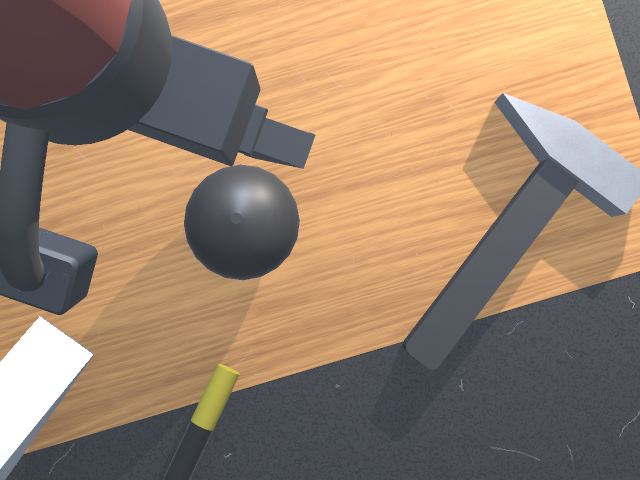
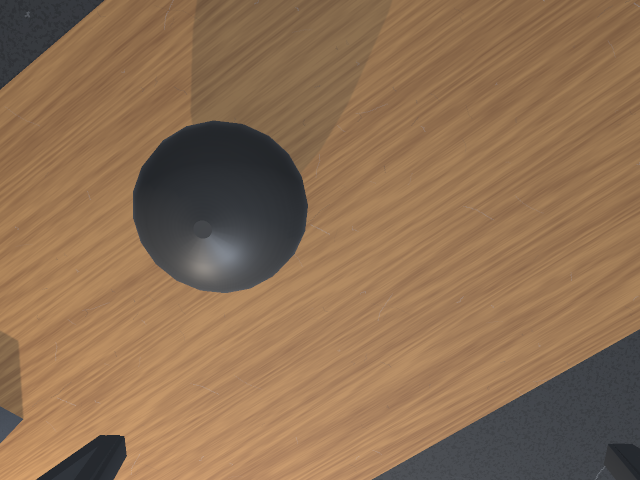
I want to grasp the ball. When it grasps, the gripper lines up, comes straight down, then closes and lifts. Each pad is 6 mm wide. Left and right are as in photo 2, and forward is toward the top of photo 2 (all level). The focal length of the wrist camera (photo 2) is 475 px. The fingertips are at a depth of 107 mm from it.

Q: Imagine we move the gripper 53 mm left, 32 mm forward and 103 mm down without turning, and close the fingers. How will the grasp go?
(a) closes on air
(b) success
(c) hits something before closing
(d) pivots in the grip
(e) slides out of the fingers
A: b

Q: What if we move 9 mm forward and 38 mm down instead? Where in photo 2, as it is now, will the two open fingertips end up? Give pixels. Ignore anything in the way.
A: [173, 333] and [537, 339]
